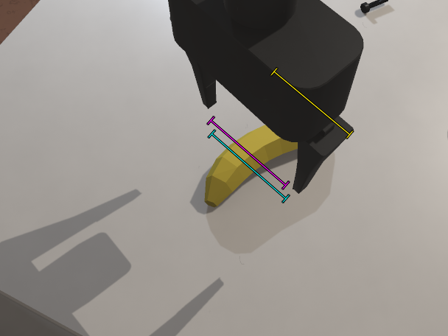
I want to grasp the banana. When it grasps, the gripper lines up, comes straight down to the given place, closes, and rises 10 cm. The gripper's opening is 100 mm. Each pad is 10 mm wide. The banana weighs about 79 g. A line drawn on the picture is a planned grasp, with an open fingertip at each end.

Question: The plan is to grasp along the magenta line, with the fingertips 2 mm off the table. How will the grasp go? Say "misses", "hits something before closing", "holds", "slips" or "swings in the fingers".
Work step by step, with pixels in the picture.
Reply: Open fingertips: (210, 120) and (285, 185)
Way in: clear.
The fingers overlap it by 28 mm from their tips.
Width at the pads: 36 mm
Once gripped, the pads press on it about 10° from head-on.
Weight: about 79 g
Center of mass: (260, 150), 4 mm horizontally from the middle of where it's gripped
The pads can hold that.
Answer: holds
